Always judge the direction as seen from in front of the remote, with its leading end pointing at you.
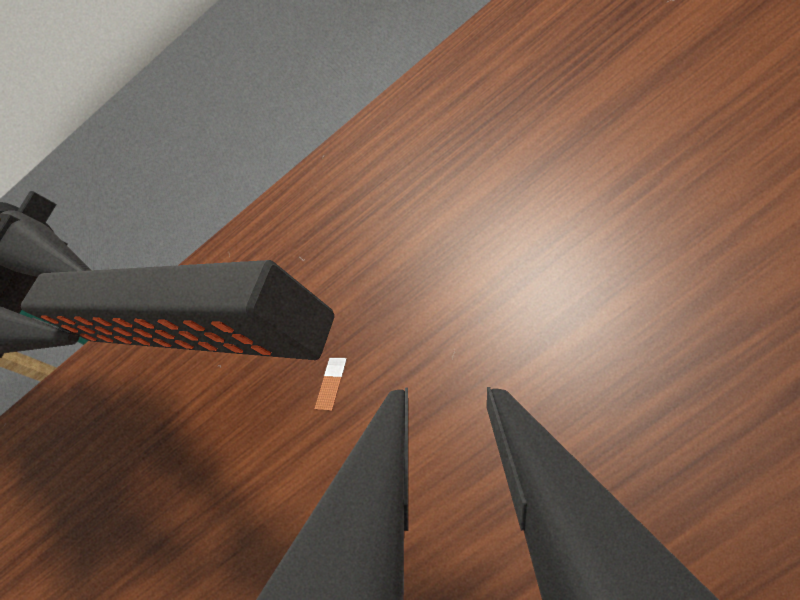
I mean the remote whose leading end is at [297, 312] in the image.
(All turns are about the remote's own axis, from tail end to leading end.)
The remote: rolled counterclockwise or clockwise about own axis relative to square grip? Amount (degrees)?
Clockwise, 4°
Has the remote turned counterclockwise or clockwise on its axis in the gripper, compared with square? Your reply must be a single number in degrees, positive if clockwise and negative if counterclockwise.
4
